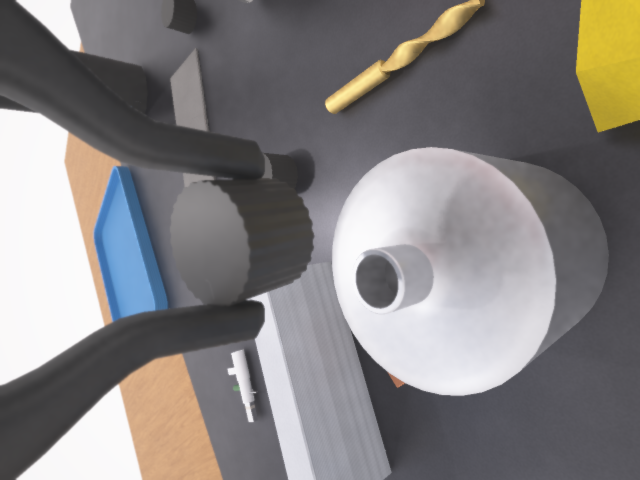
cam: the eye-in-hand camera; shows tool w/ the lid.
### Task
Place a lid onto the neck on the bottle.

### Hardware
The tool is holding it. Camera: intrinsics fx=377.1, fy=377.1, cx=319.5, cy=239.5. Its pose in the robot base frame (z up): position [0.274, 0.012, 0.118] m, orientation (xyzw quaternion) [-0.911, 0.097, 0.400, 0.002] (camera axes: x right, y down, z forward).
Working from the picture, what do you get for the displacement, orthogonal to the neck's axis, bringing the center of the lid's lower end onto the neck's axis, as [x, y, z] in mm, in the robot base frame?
[9.6, -12.9, 0.0]

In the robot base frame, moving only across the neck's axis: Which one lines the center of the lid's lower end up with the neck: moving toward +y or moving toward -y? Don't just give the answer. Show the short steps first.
Move toward the bottom of the picture ≈ 12.5 mm, along [-0.05, -1.00, 0.00]
Move away from the viewer ≈ -10.2 mm, along [-1.00, 0.05, 0.00]
y: 12.5 × -1.0 + -10.2 × 0.05 = -13.0 mm
Final answer: -y

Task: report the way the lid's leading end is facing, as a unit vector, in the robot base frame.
[-0.14, 0.11, -0.98]

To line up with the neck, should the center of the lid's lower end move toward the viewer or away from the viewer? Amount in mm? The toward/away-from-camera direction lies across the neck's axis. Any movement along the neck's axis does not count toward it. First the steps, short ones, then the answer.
Leading end at (271, 232), neck at (375, 281)
Gap along the axis ≈ 16.3 mm
Pushed straight on, it lands at (331, 228)
Its miss has a component of 35.7 px away from the viewer
Scale that way ≈ 3.49 px/mm
Offset = 35.7 / 3.49 = 10.2 mm
Final answer: Toward, 10.2 mm

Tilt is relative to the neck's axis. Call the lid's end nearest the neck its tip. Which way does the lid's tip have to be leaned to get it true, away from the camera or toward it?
Toward

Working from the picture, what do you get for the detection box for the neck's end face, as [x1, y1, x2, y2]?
[351, 248, 403, 314]

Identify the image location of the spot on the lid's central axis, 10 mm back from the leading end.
(230, 240)

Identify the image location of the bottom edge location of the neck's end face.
(380, 314)

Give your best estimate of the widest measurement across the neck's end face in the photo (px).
67 px

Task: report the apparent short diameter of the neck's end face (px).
51 px

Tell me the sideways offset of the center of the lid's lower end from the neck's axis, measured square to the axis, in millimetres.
16.1 mm
